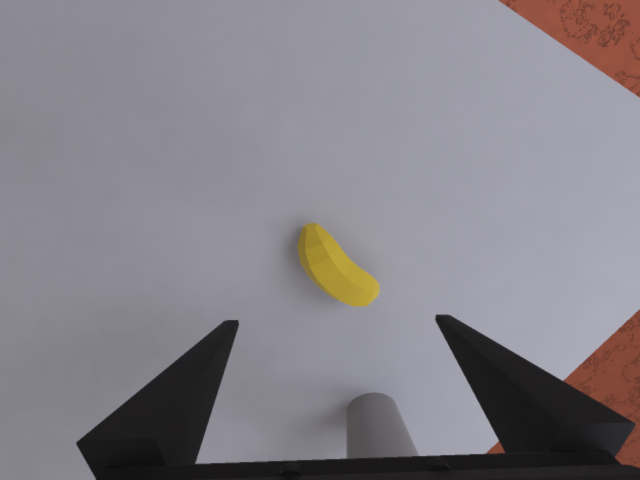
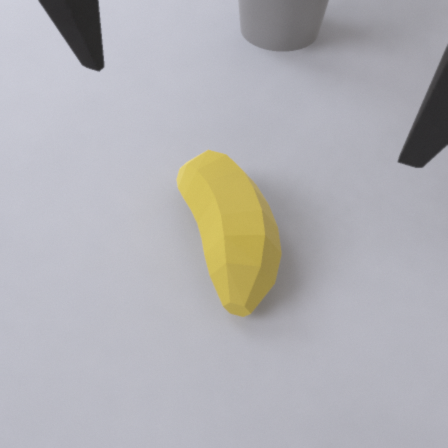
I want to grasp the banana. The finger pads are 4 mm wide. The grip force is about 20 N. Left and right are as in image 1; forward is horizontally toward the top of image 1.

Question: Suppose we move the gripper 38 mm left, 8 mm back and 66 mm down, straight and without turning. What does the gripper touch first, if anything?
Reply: The banana

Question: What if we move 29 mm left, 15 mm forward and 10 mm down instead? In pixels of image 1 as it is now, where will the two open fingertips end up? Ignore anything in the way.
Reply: (185, 286) and (376, 281)

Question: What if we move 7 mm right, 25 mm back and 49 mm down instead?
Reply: (271, 305) and (406, 302)
